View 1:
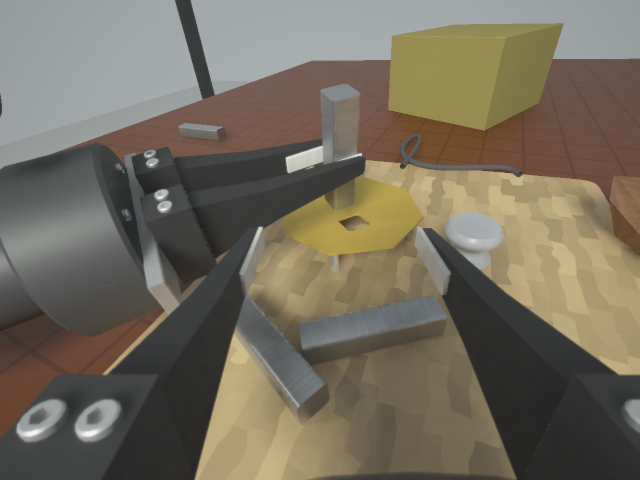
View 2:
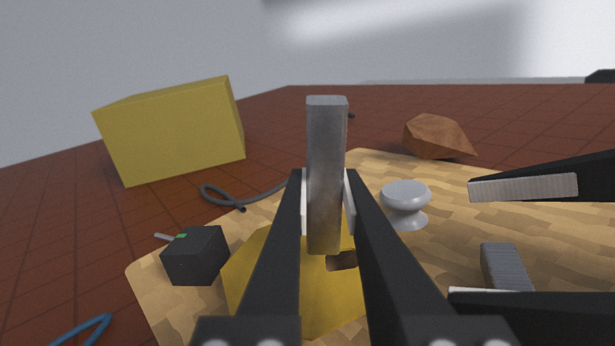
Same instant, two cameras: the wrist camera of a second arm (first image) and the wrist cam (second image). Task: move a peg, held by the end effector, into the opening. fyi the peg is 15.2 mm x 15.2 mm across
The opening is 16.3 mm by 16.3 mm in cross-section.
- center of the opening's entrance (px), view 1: (353, 222)
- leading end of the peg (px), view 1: (339, 200)
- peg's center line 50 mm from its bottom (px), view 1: (340, 127)
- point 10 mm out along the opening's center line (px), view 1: (353, 208)
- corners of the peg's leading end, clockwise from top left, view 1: (323, 197), (344, 189), (356, 203), (334, 211)
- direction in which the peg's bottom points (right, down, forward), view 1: [0.03, 0.68, 0.73]
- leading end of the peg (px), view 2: (322, 244)
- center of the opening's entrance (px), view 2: (340, 259)
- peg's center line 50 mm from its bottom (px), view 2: (325, 144)
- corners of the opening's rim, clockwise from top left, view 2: (324, 251), (354, 246), (359, 267), (325, 272)
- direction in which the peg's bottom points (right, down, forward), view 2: [0.00, 0.89, 0.45]
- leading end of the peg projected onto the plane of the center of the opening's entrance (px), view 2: (327, 269)
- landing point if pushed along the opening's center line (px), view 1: (340, 219)
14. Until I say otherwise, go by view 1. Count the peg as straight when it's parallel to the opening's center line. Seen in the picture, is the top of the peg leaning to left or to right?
right
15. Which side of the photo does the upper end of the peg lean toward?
The right.
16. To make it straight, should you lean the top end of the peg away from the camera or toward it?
away
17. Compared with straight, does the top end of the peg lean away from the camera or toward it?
toward
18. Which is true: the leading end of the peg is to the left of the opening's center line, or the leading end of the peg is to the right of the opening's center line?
left
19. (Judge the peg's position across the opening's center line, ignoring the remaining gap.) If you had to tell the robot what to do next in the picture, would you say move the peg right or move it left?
I'd say move it right.
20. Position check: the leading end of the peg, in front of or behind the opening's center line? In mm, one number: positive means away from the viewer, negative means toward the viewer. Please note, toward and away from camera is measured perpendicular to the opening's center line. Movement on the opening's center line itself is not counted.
+3
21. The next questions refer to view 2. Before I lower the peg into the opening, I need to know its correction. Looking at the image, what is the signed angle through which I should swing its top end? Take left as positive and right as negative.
11°
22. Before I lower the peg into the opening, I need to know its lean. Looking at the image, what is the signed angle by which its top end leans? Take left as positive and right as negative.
-11°
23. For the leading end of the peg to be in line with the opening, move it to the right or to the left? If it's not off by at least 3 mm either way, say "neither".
right
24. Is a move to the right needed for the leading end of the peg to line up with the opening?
yes
